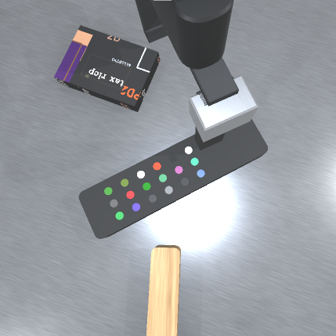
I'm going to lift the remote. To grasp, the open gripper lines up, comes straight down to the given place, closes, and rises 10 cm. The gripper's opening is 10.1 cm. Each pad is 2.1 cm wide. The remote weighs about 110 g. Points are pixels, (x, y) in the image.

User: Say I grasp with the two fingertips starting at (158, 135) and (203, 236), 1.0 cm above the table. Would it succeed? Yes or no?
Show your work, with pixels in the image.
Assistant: Way in: clear.
The fingers overlap it by 0.9 cm from their tips.
Width at the pads: 4.5 cm
Once gripped, the pads press on it head-on.
Weight: about 110 g
Center of mass: (175, 173), 0.1 cm horizontally from the middle of where it's gripped
The pads can hold that.
Answer: Yes
